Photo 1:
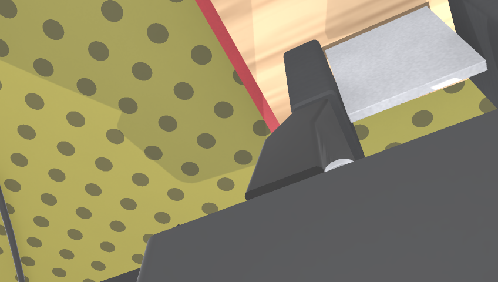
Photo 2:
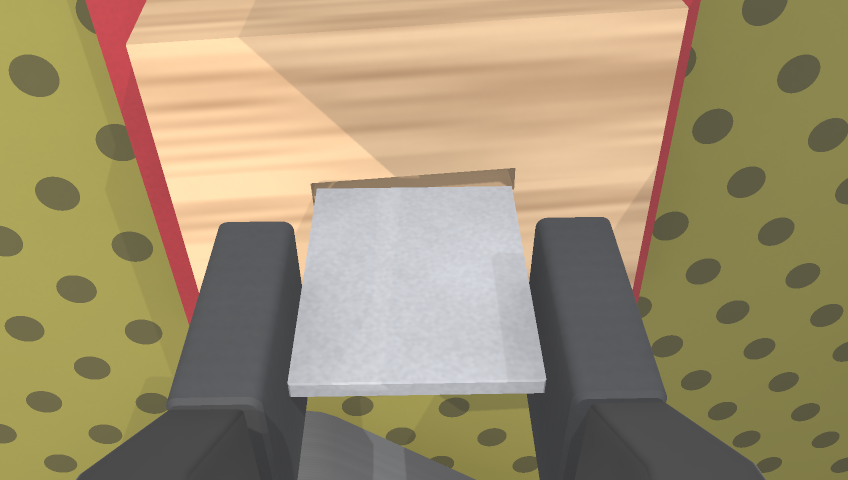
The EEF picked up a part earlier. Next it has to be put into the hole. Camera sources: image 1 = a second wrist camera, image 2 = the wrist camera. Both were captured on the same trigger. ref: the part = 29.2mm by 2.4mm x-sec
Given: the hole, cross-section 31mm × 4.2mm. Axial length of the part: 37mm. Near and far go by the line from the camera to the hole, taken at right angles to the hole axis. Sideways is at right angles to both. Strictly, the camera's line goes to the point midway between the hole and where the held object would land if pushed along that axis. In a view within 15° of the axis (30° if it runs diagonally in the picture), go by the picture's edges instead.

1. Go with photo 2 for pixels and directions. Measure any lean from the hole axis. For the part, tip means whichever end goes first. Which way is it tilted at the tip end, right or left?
right

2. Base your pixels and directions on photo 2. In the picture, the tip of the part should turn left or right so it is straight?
left
